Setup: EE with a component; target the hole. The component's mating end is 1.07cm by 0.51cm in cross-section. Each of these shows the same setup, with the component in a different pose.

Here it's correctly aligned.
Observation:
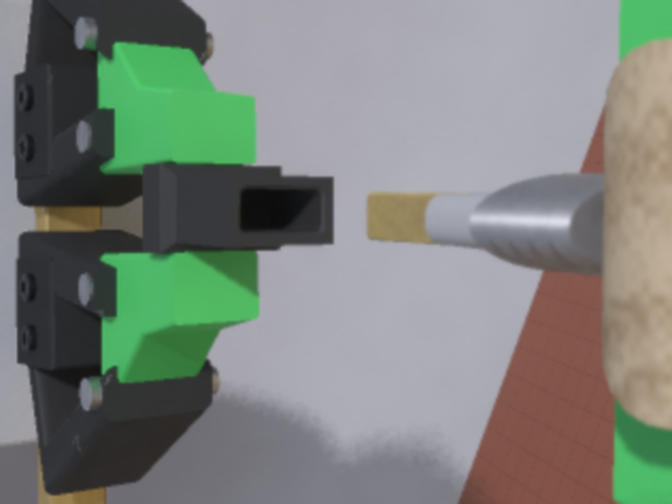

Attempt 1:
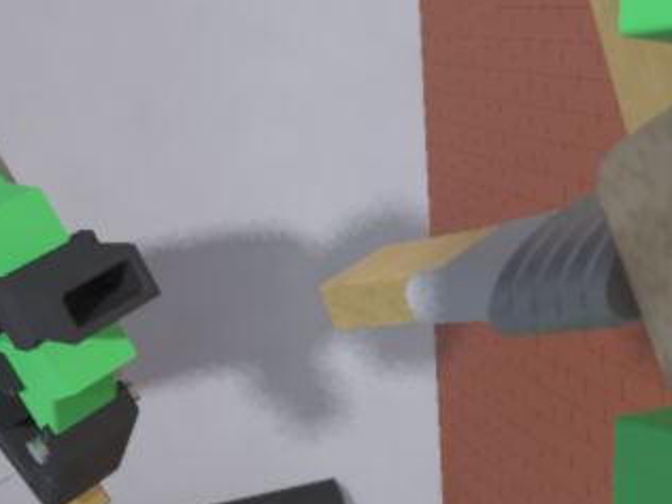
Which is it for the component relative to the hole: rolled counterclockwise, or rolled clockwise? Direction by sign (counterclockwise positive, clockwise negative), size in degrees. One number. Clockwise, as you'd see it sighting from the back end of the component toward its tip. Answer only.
-5
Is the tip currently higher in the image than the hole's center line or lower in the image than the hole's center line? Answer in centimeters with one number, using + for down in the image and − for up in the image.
-0.3
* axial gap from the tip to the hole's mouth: 6.8 cm

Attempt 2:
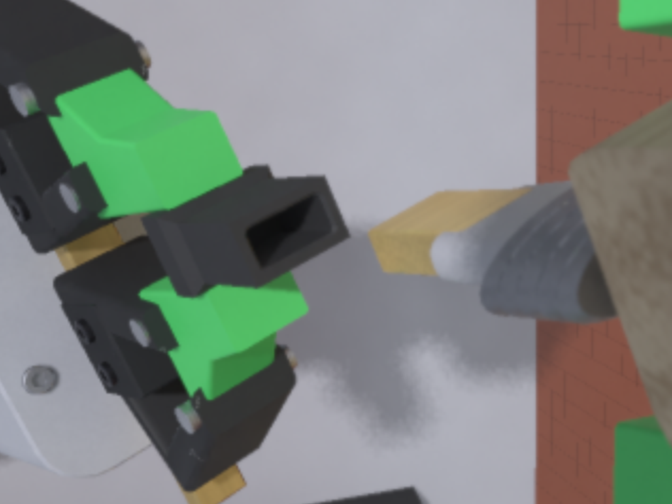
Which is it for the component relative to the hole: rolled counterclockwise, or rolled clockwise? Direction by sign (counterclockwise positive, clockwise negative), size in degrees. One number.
0
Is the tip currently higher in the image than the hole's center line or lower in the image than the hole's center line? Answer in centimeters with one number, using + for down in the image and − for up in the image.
0.0
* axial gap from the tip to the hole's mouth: 2.6 cm

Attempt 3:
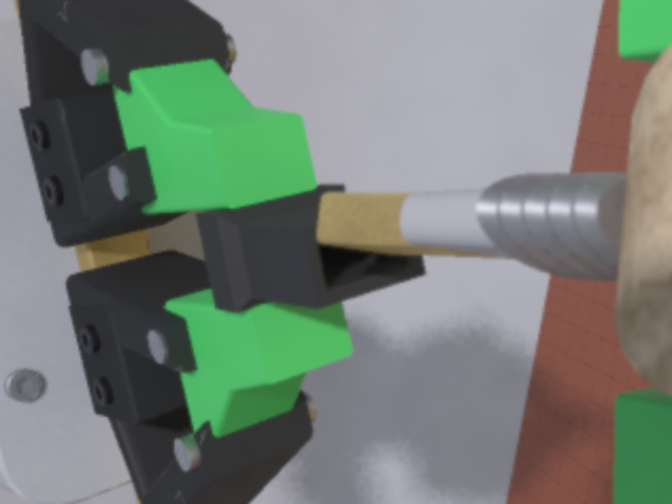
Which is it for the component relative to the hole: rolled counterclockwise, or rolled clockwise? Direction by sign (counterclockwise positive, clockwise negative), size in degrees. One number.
-21
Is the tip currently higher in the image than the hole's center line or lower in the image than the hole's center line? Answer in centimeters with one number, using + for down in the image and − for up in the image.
-0.3
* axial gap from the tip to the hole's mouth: 0.7 cm

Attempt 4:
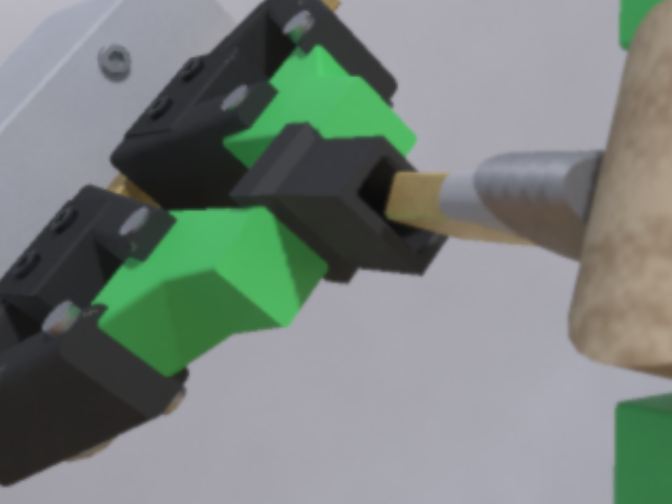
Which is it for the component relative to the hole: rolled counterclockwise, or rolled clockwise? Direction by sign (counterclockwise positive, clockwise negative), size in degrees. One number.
25
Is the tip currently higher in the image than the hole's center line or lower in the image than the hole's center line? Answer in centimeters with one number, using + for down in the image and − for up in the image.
0.0
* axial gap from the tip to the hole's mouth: 0.5 cm

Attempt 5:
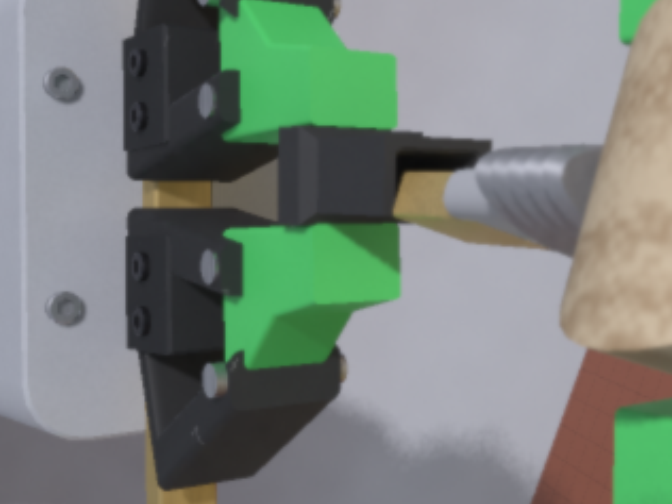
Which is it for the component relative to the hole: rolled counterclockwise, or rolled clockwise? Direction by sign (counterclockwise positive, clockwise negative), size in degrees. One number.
-18
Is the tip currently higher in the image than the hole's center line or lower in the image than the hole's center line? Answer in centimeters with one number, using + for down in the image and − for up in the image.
0.4
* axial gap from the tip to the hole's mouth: 0.2 cm

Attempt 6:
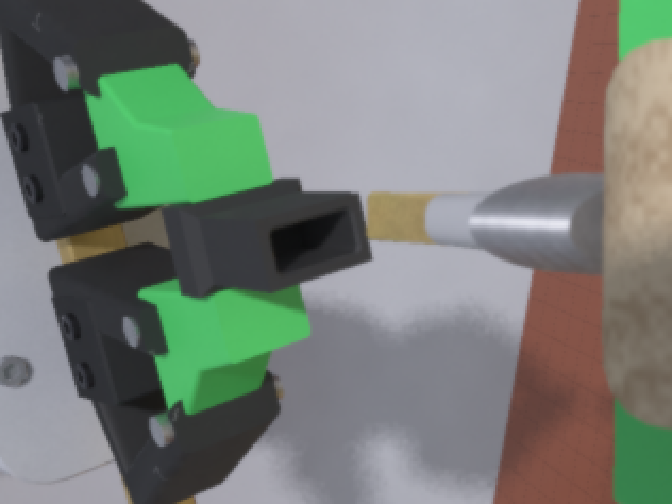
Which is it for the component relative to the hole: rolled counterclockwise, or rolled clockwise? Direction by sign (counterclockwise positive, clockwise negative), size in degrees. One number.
-14
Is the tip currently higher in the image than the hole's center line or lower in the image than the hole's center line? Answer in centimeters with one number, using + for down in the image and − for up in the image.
-0.4
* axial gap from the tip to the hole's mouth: 2.0 cm

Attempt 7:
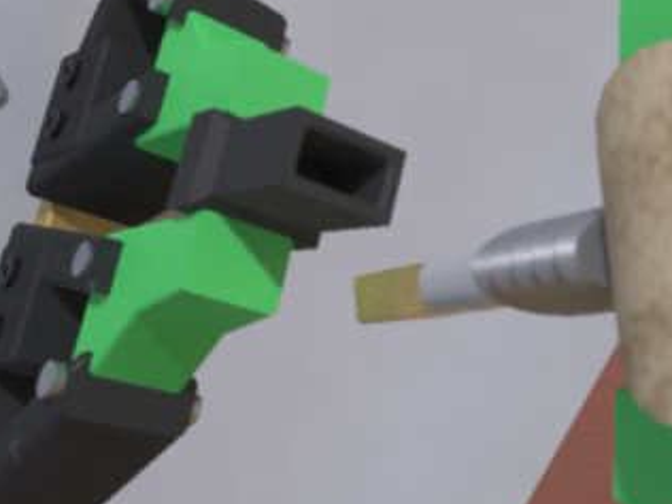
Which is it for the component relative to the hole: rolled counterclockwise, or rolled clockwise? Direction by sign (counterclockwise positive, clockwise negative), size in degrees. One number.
19
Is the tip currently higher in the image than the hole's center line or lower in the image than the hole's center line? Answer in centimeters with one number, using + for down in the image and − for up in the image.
1.5
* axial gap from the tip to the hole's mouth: 0.5 cm
